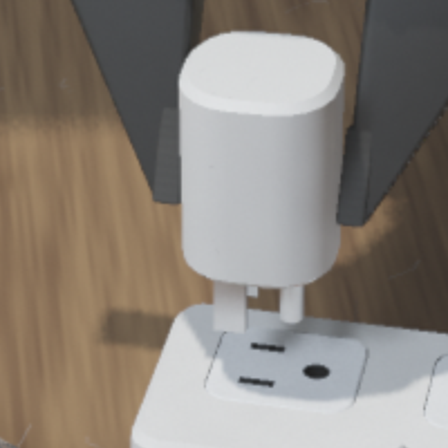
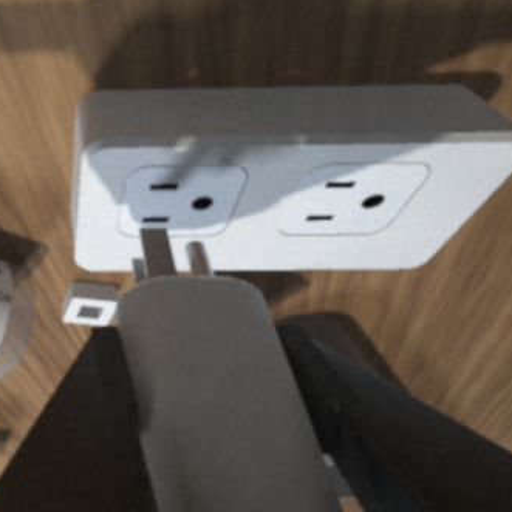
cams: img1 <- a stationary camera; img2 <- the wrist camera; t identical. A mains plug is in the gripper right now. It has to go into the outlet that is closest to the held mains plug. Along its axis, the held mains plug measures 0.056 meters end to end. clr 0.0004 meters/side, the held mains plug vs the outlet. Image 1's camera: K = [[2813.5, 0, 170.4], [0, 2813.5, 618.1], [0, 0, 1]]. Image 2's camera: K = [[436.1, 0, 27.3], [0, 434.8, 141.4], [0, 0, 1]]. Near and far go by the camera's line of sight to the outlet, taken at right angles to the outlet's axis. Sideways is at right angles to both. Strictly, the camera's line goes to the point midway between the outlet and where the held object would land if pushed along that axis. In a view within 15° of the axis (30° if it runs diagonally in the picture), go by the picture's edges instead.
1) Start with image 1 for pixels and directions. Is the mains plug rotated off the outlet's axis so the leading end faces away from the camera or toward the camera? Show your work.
Leading end at [262, 315]
50 mm back along its center line: [262, 93]
If it were straight, that would be at [272, 86]
The difference has a component of 6.6 px toward the camera
At about 2.57 px/mm, that's 6.6 / 2.57 = 2.6 mm
Its back end leans asin(2.6 / 50) = 3° that way, so its leading end points away from the camera
Answer: Away
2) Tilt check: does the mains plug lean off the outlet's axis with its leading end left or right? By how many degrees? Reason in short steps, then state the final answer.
Leading end at [262, 315]
50 mm back along its center line: [262, 93]
If it were straight, that would be at [272, 86]
The difference has a component of 10.0 px left
At about 5.39 px/mm, that's 10.0 / 5.39 = 1.9 mm
Its back end leans asin(1.9 / 50) = 2° that way, so its leading end points right
Answer: Right, 2°
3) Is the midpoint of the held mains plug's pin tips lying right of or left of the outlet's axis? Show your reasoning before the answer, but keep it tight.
Leading end at [262, 315], outlet at [287, 367]
Gap along the axis ≈ 12.2 mm
Pushed straight in, it lands at [260, 366]
Its miss has a component of 27.3 px left
Scale that way ≈ 5.01 px/mm
Offset = 27.3 / 5.01 = 5.4 mm
Answer: Left
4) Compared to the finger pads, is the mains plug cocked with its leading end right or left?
Right
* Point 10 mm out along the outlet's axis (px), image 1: [289, 325]
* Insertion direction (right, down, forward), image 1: [-0.02, 0.78, 0.62]
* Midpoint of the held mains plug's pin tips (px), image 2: [169, 244]
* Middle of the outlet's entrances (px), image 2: [179, 203]
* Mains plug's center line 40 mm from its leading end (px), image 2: [215, 440]
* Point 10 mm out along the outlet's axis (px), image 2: [190, 234]
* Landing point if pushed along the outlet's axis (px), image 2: [158, 206]
